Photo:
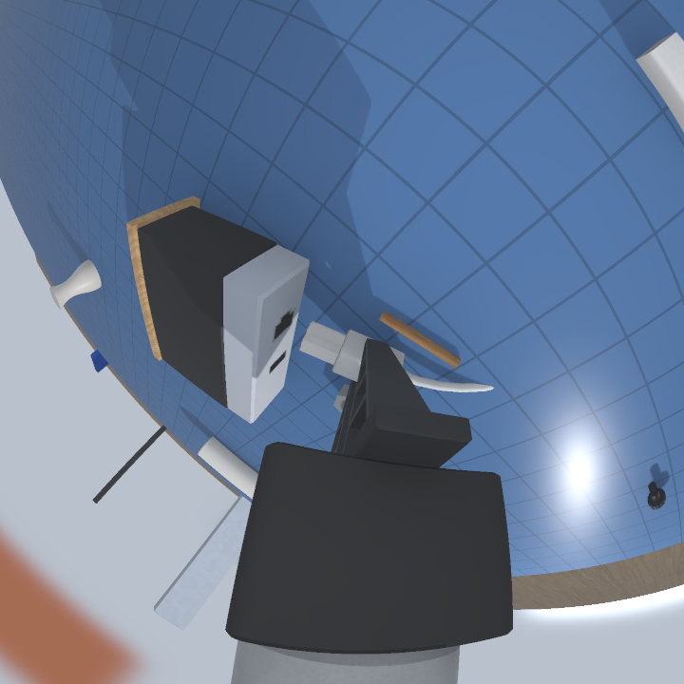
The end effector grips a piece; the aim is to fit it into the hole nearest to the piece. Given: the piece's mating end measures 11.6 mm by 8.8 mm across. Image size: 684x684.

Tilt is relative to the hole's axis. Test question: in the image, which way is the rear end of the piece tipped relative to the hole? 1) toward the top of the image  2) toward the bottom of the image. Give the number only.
1
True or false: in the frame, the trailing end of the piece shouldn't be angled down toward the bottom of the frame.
False
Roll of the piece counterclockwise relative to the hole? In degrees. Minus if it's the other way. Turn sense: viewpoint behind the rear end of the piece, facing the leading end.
0
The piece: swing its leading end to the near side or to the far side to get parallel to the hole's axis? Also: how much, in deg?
10° to the far side
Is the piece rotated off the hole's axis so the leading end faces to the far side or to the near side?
Near side
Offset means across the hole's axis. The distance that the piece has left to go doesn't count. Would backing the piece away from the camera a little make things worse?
Yes
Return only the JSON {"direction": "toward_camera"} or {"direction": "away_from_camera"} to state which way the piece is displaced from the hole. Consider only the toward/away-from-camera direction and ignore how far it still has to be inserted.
{"direction": "away_from_camera"}
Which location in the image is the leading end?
(305, 335)
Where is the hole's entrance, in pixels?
(283, 325)
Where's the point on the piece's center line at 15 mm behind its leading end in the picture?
(340, 349)
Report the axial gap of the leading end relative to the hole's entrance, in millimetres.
9
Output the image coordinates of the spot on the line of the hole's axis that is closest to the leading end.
(302, 336)
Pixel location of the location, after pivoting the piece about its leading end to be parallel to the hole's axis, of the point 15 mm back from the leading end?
(338, 353)
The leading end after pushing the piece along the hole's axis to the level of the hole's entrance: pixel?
(287, 324)
